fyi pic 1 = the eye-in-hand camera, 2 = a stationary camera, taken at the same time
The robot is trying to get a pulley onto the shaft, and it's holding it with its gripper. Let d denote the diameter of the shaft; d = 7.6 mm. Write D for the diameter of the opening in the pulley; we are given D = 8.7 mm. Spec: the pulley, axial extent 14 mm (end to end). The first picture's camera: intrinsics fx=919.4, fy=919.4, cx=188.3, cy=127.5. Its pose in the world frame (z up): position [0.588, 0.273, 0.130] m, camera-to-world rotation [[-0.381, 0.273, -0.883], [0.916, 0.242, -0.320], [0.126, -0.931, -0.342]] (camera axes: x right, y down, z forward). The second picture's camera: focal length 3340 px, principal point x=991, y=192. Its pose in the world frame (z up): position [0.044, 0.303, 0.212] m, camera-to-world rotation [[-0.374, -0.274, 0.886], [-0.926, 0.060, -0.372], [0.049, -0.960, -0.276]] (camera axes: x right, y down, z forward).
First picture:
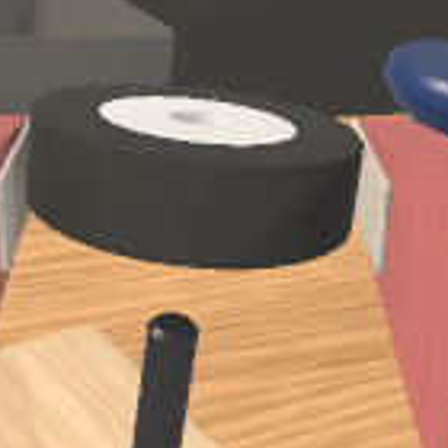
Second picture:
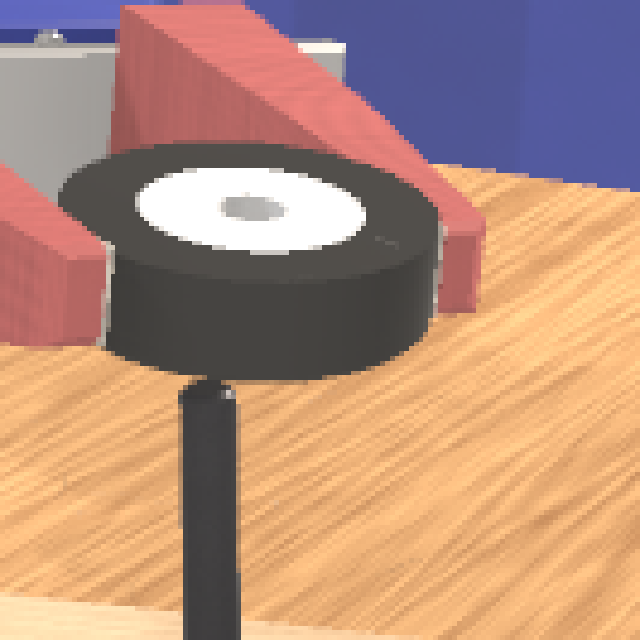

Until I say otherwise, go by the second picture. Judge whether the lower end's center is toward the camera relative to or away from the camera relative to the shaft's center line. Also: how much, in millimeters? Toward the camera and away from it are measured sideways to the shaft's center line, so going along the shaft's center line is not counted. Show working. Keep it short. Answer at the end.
The second picture: lower end at x=244, y=307, shaft at x=207, y=386
The first picture: lower end at x=187, y=208, shaft at x=174, y=322
Let g be the gap along the axis, d the offset away from the second picture's camera, and s the offset to the right in the second picture
s ≈ 4.9 mm
In the second picture it looks 10.4 mm out along the axis: 0.94 g + 0.33 d = 10.4
In the first picture it looks 17.1 mm out along the axis: 0.85 g - 0.47 d + 0.25 s = 17.1
Solving: g = 14.0 mm, d = -8.4 mm
Final answer: Toward, 8.4 mm

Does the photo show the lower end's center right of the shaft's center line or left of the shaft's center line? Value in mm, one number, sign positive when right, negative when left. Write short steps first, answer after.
Lower end at x=244, y=307, shaft at x=207, y=386
Gap along the axis ≈ 14.0 mm
Pushed straight on, it lands at x=245, y=407
Its miss has a component of 37.7 px right
Scale that way ≈ 7.63 px/mm
Offset = 37.7 / 7.63 = 4.9 mm
Final answer: 4.9

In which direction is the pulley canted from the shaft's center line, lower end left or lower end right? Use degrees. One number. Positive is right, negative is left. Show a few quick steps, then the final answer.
Lower end at x=244, y=307
10 mm back along its center line: x=249, y=237
If it were straight, that would be at x=243, y=235
The difference has a component of 6.2 px right
At about 7.8 px/mm, that's 6.2 / 7.8 = 0.8 mm
Its top leans asin(0.8 / 10) = 5° that way, so its lower end points left
Final answer: -5

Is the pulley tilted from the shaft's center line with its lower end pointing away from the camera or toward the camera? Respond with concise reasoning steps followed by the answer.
Lower end at x=244, y=307
10 mm back along its center line: x=249, y=237
If it were straight, that would be at x=243, y=235
The difference has a component of 2.1 px toward the camera
At about 2.22 px/mm, that's 2.1 / 2.22 = 0.9 mm
Its top leans asin(0.9 / 10) = 5° that way, so its lower end points away from the camera
Final answer: Away

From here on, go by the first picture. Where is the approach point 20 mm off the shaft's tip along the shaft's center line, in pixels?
x=191, y=199

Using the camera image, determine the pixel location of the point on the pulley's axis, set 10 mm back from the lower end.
x=195, y=145

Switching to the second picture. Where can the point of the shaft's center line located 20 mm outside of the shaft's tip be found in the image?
x=205, y=245

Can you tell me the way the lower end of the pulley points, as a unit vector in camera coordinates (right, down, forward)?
[-0.15, 0.93, 0.34]

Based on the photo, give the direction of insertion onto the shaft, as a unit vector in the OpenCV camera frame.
[-0.05, 0.96, 0.28]

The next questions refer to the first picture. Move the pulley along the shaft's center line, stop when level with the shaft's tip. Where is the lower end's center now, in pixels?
x=176, y=289
